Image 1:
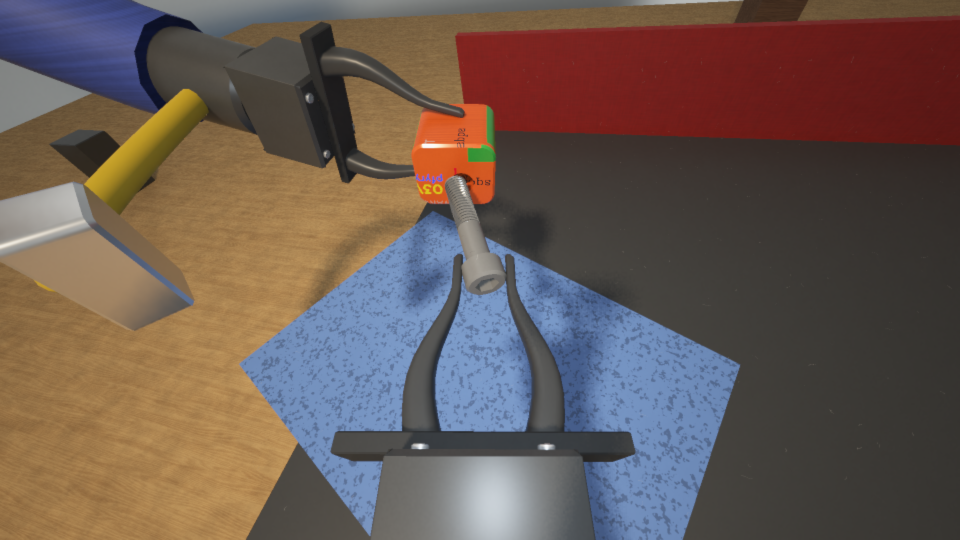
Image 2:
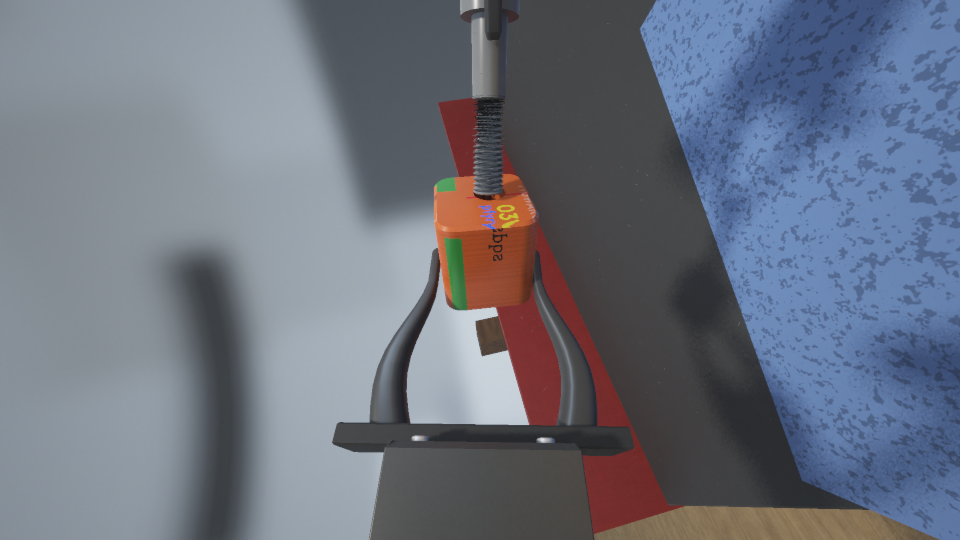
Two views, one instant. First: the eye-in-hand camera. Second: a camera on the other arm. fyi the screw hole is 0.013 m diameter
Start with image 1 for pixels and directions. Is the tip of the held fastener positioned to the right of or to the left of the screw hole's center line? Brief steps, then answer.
Tip at (455, 183), screw hole at (461, 183)
Gap along the axis ≈ 1.9 mm
Pushed straight in, it lands at (455, 181)
Its miss has a component of 6.8 px to the left
Scale that way ≈ 1.85 px/mm
Offset = 6.8 / 1.85 = 3.7 mm
=> left
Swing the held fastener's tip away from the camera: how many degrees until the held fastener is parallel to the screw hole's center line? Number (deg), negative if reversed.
1
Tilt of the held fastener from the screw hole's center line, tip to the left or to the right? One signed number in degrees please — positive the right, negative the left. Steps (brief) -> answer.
Tip at (455, 183)
50 mm back along its center line: (478, 256)
If it were straight, that would be at (448, 255)
The difference has a component of 29.8 px to the right
At about 2.22 px/mm, that's 29.8 / 2.22 = 13.4 mm
Its back end leans asin(13.4 / 50) = 16° that way, so its tip points to the left
=> -16
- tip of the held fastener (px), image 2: (488, 192)
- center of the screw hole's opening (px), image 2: (489, 192)
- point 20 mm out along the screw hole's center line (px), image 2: (488, 141)
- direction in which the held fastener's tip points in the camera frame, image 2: [0.00, 0.90, 0.43]
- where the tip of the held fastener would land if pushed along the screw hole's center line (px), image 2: (488, 196)
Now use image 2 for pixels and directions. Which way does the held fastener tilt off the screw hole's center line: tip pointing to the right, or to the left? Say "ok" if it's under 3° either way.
ok
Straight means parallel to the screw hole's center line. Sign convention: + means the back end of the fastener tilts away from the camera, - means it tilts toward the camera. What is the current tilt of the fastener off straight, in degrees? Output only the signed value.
+16
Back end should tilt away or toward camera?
toward
